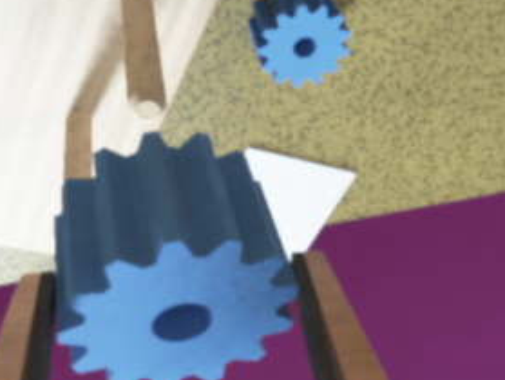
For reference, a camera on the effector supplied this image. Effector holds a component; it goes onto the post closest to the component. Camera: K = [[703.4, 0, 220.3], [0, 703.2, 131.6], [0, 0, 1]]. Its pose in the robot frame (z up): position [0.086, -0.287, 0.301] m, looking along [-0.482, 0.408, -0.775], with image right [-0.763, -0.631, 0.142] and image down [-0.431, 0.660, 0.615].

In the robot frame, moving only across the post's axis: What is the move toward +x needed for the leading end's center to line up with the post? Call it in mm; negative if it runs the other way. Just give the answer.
0.2
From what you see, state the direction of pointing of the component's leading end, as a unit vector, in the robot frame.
[0.07, 0.02, -1.00]
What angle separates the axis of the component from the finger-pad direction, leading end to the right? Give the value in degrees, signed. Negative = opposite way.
-6
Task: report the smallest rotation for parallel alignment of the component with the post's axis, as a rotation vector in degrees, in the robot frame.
[-1, 4, 0]
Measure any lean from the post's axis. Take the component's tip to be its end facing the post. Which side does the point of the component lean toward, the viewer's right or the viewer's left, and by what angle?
The viewer's left, 4°
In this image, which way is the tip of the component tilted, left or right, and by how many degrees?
Left, 4 degrees
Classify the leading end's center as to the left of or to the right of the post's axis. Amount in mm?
0.4 mm right
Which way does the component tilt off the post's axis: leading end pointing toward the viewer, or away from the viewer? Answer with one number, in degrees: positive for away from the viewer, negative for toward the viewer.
-1
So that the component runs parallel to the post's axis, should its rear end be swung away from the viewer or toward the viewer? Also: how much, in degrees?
1 deg toward
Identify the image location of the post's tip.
[147, 111]
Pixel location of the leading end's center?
[160, 210]
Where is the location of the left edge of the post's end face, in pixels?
[135, 112]
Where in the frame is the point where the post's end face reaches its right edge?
[159, 109]
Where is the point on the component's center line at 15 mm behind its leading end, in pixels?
[173, 276]
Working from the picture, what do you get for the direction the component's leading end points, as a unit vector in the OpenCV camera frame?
[-0.21, -0.63, 0.75]
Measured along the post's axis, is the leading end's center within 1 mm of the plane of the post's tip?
no
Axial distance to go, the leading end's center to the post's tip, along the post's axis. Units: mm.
30.1 mm
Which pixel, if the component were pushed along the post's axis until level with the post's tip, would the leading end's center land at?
[149, 110]
